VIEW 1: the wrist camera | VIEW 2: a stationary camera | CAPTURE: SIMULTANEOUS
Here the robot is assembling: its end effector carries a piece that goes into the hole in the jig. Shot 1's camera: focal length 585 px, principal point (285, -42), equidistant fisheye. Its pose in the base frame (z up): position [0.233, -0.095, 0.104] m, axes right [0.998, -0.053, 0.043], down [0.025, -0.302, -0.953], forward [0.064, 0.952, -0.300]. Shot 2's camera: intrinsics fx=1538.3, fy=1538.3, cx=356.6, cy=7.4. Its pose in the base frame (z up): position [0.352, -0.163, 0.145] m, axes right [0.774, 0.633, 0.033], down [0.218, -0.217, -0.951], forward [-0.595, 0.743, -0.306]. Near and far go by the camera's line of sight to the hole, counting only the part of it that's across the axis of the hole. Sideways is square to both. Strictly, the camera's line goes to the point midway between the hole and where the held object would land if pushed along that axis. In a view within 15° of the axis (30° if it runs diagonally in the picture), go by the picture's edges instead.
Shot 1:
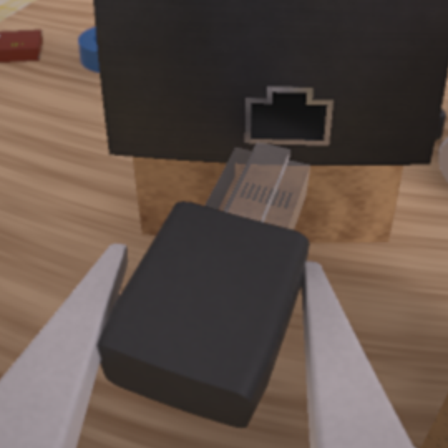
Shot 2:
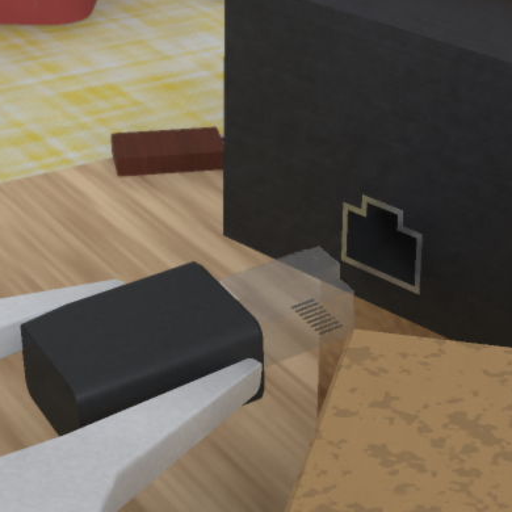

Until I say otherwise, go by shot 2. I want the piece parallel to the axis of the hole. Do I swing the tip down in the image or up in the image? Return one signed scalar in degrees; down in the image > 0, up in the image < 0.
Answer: -6

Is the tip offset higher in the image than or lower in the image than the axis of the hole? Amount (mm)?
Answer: lower, 2.1 mm

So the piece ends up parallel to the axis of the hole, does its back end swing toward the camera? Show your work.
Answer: If it were straight, the piece would be seen about 49° from end-on
It's seen about 64° from end-on
Its back end leans 64 - 49 = 15° away from the camera, so its tip points toward the camera
Answer: yes

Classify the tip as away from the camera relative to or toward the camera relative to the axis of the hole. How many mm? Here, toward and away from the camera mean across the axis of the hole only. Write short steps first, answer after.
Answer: Shot 2: tip at (330, 290), hole at (380, 247)
Shot 1: tip at (271, 170), hole at (288, 122)
Let g be the gap along the axis, d the offset away from shot 2's camera, and s the offset downward in shot 2
s ≈ 2.1 mm
In shot 2 it looks 8.3 mm out along the axis: 0.72 g + 0.69 d = 8.3
In shot 1 it looks -2.8 mm across the axis (right is positive): -0.83 d + 0.56 s = -2.8
Solving: g = 6.9 mm, d = 4.8 mm
Answer: away, 4.8 mm
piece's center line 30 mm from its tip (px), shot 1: (200, 329)
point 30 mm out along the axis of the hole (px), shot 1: (293, 260)
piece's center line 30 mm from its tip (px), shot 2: (120, 367)
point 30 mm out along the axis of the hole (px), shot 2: (215, 328)
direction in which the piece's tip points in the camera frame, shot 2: [0.84, -0.22, 0.50]
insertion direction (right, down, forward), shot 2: [0.66, -0.21, 0.72]
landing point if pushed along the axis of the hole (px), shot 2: (365, 272)
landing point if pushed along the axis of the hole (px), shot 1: (271, 145)

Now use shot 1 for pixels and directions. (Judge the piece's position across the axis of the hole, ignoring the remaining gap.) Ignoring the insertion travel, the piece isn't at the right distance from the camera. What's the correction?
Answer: Bring it closer to the camera.

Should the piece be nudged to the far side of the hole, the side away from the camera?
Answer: No

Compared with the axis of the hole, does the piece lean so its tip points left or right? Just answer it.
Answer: right
